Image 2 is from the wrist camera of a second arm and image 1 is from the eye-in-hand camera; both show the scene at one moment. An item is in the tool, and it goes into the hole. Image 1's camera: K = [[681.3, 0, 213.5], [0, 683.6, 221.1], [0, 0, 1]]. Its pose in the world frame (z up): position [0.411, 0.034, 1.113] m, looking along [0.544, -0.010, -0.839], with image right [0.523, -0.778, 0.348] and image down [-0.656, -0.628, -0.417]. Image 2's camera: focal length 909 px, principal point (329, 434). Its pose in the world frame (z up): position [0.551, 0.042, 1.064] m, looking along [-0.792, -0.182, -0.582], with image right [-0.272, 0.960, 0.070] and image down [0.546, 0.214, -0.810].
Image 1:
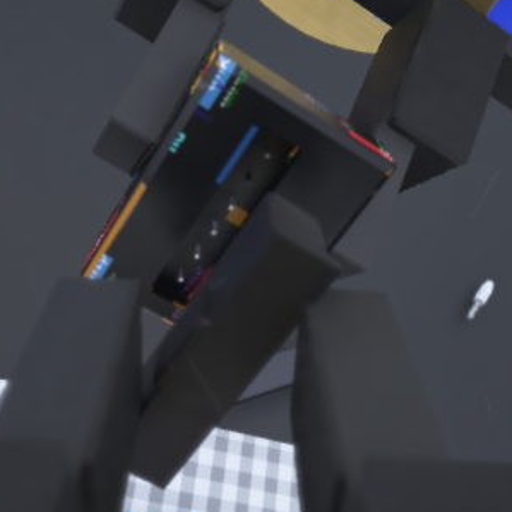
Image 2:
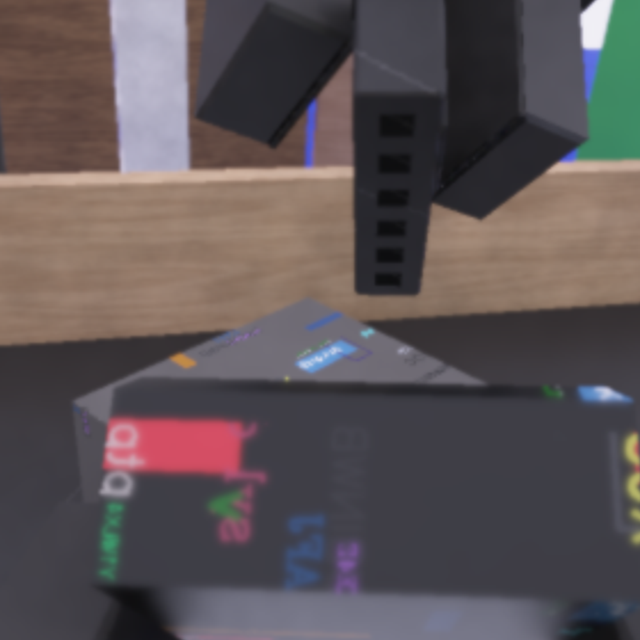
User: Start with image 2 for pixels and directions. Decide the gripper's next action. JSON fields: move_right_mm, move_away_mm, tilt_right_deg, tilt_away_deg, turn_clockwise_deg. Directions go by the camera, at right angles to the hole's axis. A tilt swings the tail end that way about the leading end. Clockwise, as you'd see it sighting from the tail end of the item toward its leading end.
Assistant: {"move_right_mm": 0.0, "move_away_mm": 0.0, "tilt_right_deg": 1, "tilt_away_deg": 0, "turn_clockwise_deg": 0}

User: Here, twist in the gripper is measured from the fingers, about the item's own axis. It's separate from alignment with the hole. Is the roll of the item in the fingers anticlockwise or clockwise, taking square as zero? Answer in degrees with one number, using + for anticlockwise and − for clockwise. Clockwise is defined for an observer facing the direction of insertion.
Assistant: -30
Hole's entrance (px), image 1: (222, 223)
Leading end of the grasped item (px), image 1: (217, 309)
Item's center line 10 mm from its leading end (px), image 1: (216, 351)
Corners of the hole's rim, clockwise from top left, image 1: (261, 123), (303, 150), (187, 311), (148, 290)
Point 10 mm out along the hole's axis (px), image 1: (220, 248)
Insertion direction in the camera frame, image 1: [0.03, -0.41, 0.91]
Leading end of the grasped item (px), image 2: (392, 213)
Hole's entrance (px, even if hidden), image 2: (387, 474)
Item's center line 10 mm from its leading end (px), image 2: (392, 137)
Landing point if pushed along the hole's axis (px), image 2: (387, 474)
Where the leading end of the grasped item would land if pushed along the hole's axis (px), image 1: (222, 223)
